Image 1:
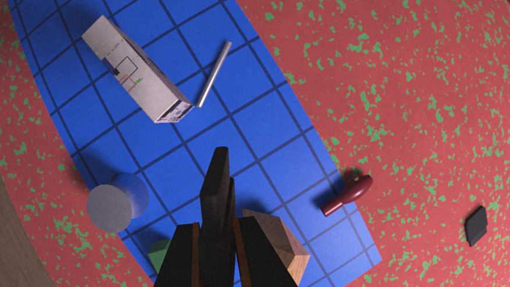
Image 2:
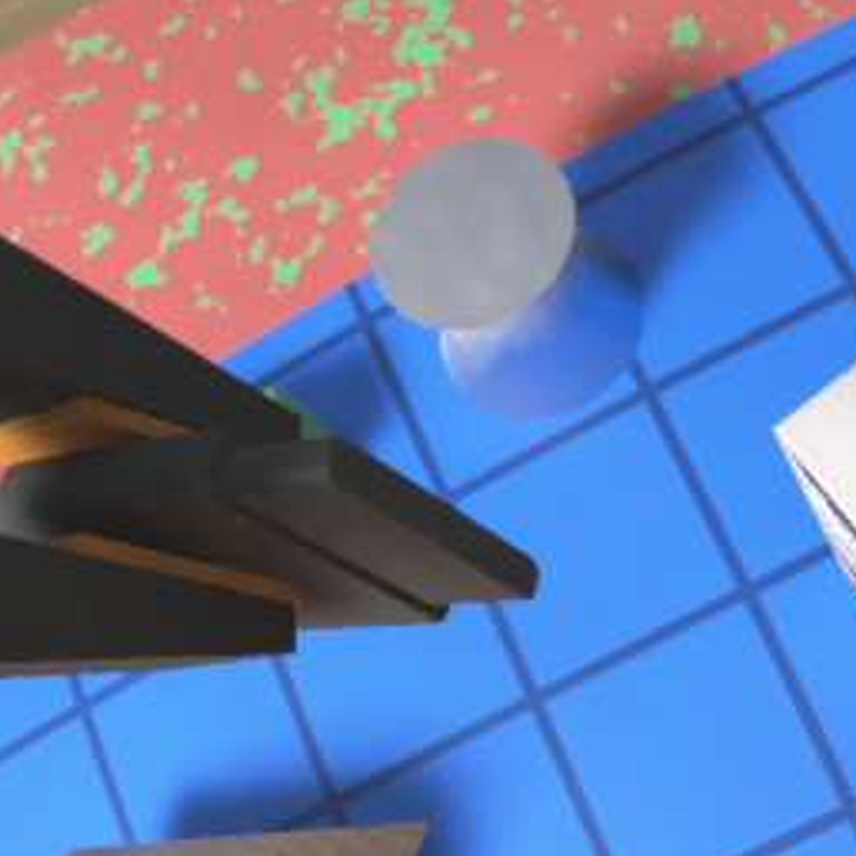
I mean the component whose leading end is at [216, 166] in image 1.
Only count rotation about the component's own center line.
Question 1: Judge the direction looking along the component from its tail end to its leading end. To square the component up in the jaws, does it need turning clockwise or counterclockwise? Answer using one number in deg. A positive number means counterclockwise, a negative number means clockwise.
-8

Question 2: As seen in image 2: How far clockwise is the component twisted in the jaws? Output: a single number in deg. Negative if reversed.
8

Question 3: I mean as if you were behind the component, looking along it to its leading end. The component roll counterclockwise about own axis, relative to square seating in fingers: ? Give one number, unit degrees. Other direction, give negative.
8

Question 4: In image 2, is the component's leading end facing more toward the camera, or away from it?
Toward
